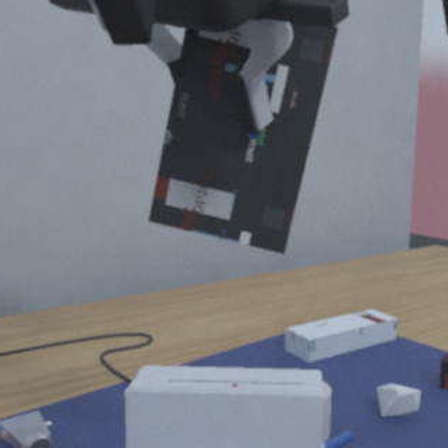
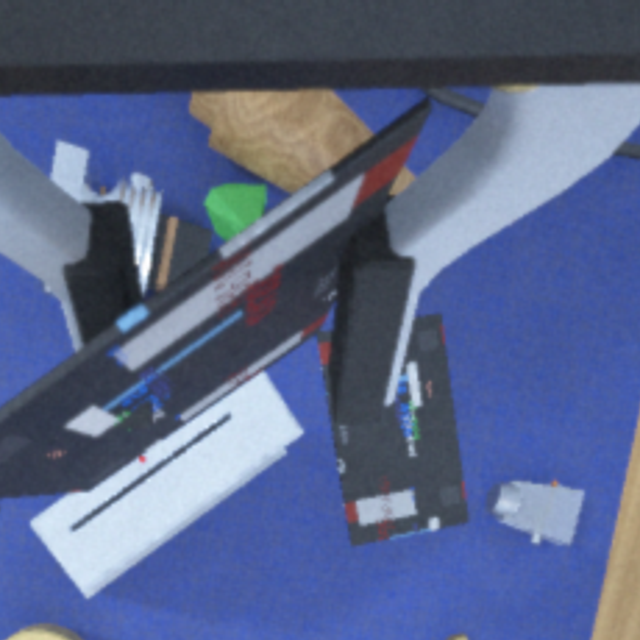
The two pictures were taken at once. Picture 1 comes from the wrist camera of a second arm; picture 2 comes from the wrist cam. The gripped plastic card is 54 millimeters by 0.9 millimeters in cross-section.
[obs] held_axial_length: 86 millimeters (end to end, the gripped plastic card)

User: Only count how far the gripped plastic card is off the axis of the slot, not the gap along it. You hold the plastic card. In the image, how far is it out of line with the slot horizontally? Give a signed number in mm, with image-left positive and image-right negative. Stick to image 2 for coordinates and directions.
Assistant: -7 mm
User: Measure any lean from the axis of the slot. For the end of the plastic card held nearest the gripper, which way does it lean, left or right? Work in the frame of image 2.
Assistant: left
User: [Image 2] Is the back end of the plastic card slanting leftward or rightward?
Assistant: It slants leftward.
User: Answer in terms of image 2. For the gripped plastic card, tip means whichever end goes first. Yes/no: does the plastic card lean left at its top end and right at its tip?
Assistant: yes
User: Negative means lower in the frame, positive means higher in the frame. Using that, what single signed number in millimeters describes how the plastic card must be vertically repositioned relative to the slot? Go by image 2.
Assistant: -5 mm
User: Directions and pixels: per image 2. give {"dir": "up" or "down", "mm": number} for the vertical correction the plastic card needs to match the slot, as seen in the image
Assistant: {"dir": "down", "mm": 5}
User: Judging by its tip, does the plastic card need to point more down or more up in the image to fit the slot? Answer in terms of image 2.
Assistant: down
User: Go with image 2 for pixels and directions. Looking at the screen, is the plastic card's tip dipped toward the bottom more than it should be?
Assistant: No
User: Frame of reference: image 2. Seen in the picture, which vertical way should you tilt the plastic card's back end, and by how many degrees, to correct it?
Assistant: Up, 6°
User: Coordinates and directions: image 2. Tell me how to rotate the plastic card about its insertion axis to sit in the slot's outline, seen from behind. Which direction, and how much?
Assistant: Counterclockwise, 2 degrees
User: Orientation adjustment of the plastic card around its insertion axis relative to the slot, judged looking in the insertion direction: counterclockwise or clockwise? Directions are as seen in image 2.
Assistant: counterclockwise
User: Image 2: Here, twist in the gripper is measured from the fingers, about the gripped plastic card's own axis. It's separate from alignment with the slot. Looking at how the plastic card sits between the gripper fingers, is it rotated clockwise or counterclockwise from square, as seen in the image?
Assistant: Counterclockwise
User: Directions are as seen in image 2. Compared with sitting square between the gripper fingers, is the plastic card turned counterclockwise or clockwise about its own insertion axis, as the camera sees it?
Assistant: Counterclockwise
